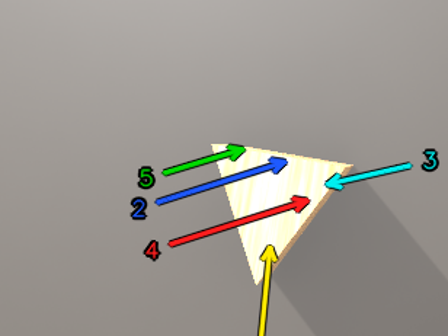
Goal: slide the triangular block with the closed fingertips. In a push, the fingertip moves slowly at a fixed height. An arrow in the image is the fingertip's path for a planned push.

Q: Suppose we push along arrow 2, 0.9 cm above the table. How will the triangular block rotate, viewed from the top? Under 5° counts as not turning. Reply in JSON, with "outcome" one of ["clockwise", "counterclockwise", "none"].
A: {"outcome": "clockwise"}
